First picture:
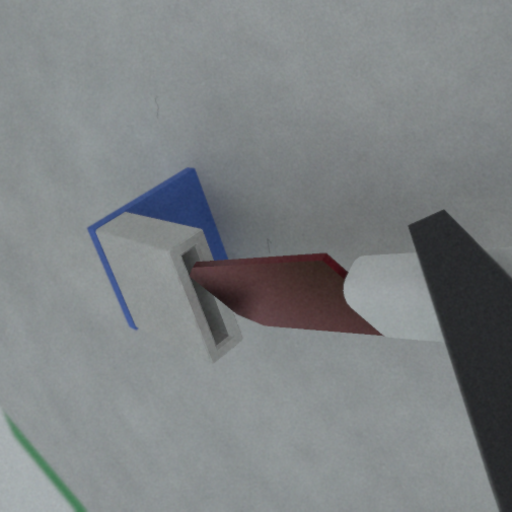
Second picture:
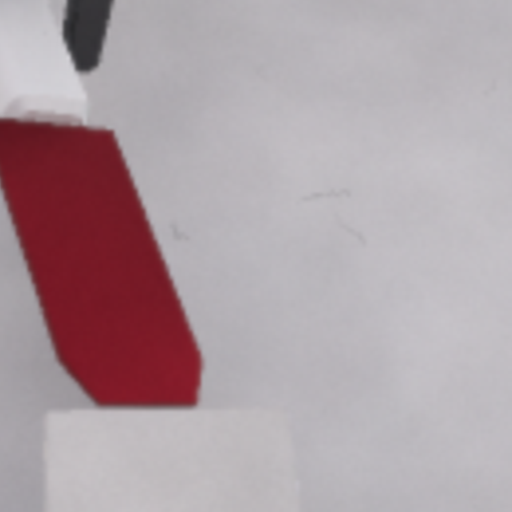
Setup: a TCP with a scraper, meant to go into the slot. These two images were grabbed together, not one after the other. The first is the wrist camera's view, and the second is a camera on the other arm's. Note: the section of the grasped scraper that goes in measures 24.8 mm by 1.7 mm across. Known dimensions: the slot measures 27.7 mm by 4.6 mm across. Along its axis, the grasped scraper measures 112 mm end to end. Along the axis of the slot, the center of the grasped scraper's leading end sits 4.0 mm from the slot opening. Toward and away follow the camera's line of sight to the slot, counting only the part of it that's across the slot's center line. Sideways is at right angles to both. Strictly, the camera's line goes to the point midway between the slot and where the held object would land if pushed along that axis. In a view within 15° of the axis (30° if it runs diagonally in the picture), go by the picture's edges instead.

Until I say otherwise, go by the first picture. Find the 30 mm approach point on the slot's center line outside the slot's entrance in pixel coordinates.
(288, 326)
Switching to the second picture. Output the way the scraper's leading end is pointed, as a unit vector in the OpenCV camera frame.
[0.26, 0.81, -0.52]
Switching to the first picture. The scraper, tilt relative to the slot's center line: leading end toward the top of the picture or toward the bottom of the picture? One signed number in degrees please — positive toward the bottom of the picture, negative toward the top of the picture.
9
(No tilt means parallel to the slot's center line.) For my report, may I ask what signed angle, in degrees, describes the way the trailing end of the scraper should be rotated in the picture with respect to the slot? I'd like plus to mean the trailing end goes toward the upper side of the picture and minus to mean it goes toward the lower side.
-9°
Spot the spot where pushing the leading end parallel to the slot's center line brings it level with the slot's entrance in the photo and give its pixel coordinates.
(204, 290)
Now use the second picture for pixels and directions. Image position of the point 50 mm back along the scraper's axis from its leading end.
(57, 152)
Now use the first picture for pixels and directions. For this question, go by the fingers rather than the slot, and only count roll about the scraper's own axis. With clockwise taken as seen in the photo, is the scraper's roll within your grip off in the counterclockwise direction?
Yes
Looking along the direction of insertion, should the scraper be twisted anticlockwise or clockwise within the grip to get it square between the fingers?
clockwise
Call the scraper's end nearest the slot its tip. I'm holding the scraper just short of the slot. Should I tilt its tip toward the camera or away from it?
Toward the camera.
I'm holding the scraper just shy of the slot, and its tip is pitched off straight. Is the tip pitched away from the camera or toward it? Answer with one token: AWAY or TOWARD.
AWAY
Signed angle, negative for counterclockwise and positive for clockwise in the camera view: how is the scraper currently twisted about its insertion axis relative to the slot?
-24°
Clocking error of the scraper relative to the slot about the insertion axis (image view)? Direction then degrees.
CCW 24 deg
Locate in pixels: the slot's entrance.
(207, 297)
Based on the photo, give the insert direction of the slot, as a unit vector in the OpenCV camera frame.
[-0.57, -0.04, 0.82]
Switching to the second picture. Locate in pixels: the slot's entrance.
(164, 429)
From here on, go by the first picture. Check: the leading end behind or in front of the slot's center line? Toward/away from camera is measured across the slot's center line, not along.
In front
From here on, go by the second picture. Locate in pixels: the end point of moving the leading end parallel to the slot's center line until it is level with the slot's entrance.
(150, 428)
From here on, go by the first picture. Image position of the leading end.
(214, 294)
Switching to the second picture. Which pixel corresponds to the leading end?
(148, 405)
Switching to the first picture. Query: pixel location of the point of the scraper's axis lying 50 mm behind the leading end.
(347, 296)
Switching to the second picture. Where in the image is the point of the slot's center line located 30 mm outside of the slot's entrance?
(152, 263)
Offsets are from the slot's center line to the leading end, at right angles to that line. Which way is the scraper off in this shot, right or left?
It's off to the left.
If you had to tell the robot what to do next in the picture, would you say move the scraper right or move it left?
I'd say move it right.
